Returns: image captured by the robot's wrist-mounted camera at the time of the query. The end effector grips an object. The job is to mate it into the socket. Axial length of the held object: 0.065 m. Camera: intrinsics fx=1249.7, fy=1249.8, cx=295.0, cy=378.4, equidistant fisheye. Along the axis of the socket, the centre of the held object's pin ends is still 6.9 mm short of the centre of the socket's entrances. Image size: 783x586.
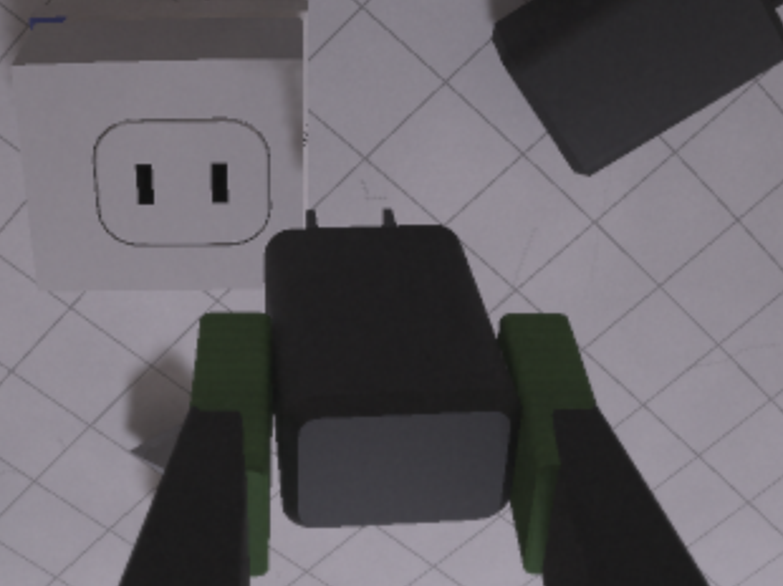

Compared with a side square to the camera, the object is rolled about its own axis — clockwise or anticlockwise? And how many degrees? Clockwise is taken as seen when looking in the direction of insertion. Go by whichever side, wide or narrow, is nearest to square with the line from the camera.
clockwise, 13°

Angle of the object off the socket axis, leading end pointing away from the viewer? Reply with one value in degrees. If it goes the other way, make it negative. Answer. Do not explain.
0

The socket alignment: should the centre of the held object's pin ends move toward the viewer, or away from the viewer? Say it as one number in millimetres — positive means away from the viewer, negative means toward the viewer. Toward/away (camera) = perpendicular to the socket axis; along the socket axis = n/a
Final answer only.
-3.0

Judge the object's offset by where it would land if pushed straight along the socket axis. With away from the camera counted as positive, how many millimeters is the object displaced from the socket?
3.0 mm

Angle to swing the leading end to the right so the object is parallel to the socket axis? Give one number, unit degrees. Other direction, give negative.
4

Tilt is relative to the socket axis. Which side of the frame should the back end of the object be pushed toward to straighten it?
Left
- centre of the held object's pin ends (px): (348, 224)
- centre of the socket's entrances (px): (182, 183)
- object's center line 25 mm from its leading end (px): (365, 302)
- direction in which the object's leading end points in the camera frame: [-0.07, -0.57, 0.82]
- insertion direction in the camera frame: [0.00, -0.57, 0.82]
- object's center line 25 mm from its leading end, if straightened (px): (354, 303)
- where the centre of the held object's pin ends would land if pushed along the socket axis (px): (346, 206)
